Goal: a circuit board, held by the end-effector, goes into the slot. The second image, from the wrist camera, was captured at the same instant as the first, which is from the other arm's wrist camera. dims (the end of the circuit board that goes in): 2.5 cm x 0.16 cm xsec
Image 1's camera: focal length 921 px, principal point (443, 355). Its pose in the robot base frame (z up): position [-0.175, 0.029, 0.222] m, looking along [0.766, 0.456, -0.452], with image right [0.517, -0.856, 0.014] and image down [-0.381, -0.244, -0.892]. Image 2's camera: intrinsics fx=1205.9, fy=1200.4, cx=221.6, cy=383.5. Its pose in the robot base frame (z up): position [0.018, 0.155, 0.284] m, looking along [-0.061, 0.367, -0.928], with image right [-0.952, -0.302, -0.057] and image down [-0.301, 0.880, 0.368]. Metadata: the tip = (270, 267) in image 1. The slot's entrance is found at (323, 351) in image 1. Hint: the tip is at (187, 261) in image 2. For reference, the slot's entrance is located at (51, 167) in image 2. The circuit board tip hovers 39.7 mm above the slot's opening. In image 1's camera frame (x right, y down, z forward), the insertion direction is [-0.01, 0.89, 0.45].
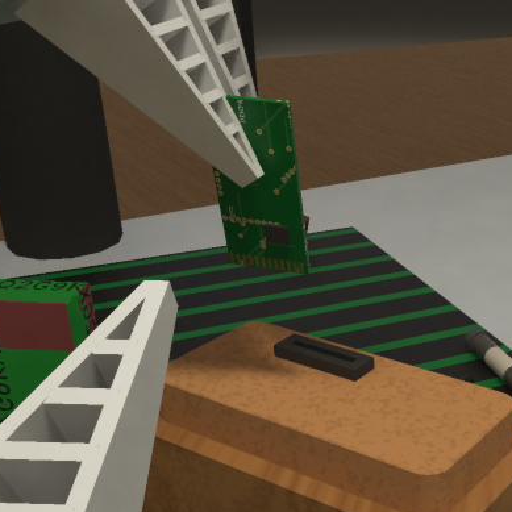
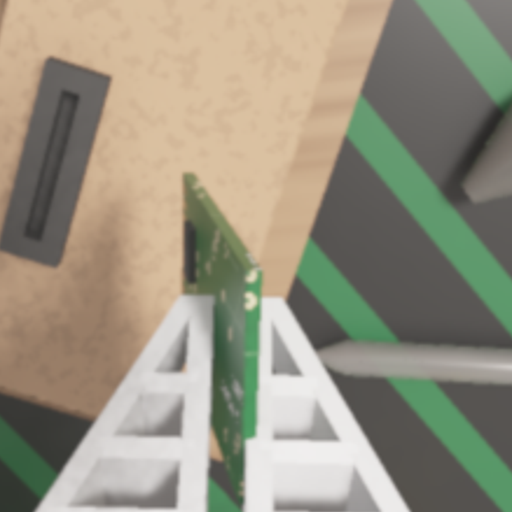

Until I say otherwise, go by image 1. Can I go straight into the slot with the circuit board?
Not yet. Tilt the circuit board's back end 3.4° right and 11.3° to the far side, pivoting on its tip. Turn it 16.3° clockwise, as seen from its back end. Move the circuit board 14.9 mm right and 22.5 mm to the far side. Then guide it straight in.
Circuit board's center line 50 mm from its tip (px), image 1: (245, 107)
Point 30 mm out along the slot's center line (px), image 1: (319, 268)
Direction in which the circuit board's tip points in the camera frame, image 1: [0.01, 0.78, 0.62]
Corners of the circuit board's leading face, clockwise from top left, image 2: (182, 172), (194, 172), (191, 345), (180, 345)
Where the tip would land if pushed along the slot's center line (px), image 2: (206, 197)
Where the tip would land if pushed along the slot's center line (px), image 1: (279, 385)

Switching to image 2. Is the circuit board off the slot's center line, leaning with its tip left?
Yes

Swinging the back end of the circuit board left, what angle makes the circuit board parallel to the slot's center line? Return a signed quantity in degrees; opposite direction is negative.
+11.7

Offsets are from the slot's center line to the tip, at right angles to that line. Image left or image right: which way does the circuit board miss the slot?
Image right

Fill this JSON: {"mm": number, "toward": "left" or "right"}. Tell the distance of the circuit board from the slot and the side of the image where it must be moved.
{"mm": 26.5, "toward": "left"}
